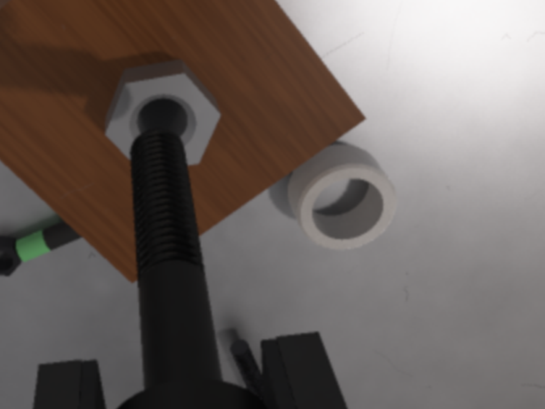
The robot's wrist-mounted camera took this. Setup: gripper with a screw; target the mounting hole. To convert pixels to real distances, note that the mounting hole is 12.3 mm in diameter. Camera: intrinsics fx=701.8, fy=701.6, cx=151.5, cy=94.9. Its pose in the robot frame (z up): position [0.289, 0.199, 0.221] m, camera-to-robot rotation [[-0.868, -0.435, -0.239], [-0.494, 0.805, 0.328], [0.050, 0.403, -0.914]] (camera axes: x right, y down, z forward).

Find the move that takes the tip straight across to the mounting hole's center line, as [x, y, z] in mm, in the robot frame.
[-3.5, 1.3, 0.0]

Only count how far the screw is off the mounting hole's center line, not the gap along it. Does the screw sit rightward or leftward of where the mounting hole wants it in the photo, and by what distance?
Leftward, 2 mm

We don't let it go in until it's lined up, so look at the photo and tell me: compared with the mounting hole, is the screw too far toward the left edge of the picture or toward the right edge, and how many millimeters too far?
Toward the left edge, 2 mm

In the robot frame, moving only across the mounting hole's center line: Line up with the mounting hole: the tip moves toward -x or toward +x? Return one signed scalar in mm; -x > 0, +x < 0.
3

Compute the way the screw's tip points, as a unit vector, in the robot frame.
[0.09, -0.13, -0.99]

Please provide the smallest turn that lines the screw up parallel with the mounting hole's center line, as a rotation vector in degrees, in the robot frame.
[8, 5, 0]

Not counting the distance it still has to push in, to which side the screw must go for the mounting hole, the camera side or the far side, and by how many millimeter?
To the far side, 3 mm.

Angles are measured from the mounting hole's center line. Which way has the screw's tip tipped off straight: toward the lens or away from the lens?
Toward the lens, by 9°.

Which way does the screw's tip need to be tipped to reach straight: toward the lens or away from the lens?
Away from the lens, by 9°.

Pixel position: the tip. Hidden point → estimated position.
(157, 149)

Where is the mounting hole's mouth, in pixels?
(162, 124)

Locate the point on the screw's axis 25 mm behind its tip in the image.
(166, 232)

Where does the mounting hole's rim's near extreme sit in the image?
(159, 101)

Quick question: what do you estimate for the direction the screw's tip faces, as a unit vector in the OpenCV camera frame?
[-0.06, -0.54, 0.84]

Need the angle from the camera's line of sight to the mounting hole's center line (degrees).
26

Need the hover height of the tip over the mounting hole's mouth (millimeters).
18

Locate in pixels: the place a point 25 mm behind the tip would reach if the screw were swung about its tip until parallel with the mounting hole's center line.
(165, 214)

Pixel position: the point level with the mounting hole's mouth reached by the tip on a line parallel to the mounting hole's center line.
(152, 114)

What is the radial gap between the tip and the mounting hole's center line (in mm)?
4
